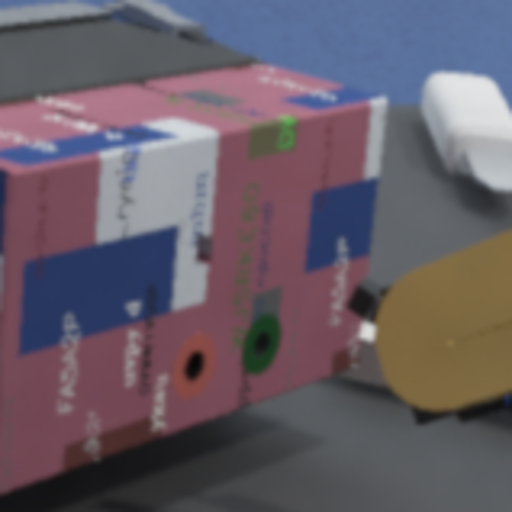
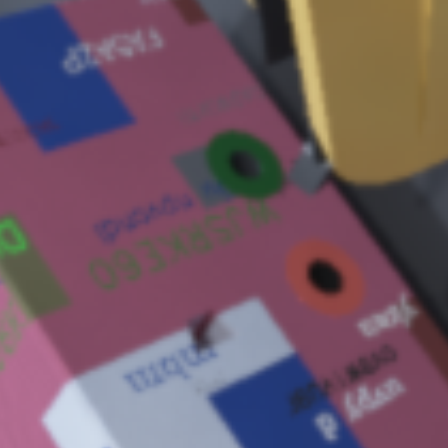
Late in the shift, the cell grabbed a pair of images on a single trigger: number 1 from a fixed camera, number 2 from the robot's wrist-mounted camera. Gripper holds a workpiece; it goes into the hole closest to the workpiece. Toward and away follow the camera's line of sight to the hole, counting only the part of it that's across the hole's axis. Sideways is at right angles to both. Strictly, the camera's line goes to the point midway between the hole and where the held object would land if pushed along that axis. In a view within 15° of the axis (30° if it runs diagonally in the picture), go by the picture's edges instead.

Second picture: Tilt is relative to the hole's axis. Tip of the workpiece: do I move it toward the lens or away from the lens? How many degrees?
Away from the lens, 29°
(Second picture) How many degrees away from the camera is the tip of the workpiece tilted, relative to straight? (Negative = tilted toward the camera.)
-29°
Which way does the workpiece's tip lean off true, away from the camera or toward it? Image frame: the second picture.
Toward
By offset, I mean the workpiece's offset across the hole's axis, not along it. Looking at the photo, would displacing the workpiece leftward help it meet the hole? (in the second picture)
No
